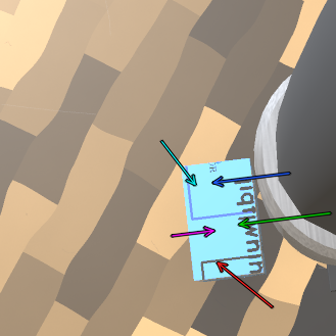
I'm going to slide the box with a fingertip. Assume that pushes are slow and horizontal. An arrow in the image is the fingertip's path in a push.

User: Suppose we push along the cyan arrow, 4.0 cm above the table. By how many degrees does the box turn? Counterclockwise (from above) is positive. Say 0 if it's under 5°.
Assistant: 0
